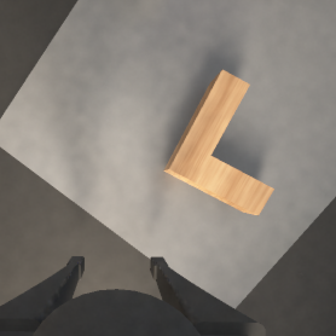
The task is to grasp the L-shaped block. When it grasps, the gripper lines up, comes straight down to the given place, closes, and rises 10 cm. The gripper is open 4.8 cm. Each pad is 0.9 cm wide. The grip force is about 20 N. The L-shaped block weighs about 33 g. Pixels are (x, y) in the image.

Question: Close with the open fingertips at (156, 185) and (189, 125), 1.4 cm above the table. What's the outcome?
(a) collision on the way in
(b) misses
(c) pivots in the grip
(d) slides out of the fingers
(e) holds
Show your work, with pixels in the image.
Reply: Way in: a finger hits the L-shaped block at (197, 126).
Answer: a
